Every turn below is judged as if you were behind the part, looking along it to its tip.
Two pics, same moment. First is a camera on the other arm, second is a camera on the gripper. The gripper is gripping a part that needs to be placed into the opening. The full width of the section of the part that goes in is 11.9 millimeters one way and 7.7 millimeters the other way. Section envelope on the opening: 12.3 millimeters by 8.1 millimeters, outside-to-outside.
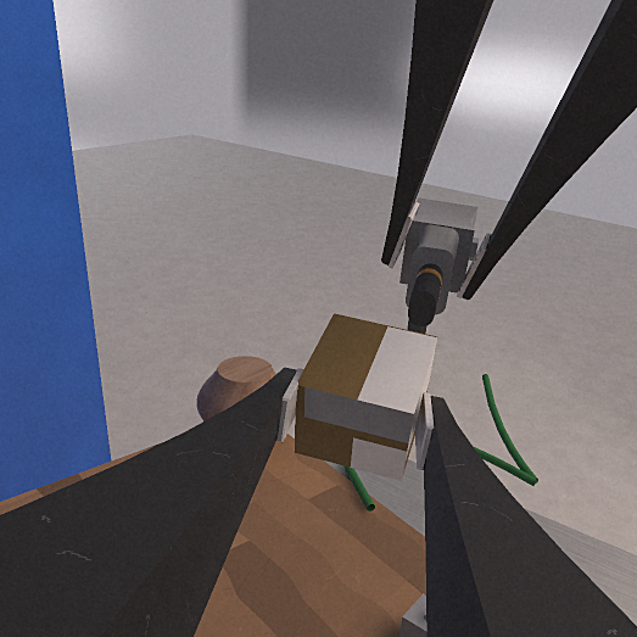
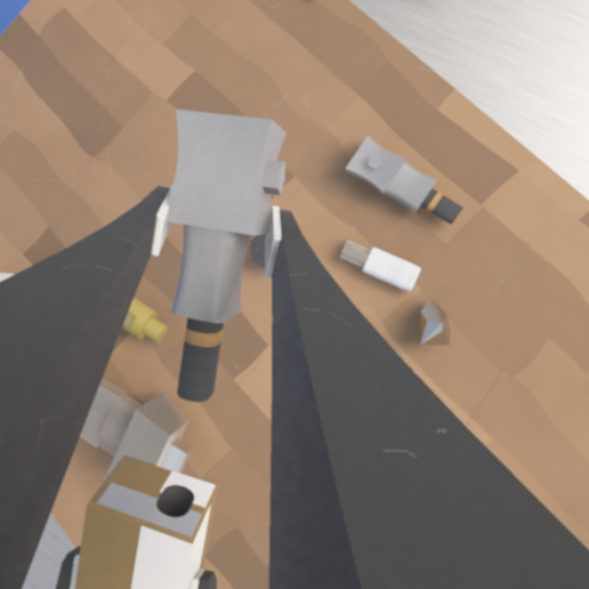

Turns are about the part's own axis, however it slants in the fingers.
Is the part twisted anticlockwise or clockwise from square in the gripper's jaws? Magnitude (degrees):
Clockwise, 13.6 degrees
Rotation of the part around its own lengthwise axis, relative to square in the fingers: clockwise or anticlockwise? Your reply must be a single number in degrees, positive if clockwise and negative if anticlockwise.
13.6
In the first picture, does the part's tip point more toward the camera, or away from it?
Toward
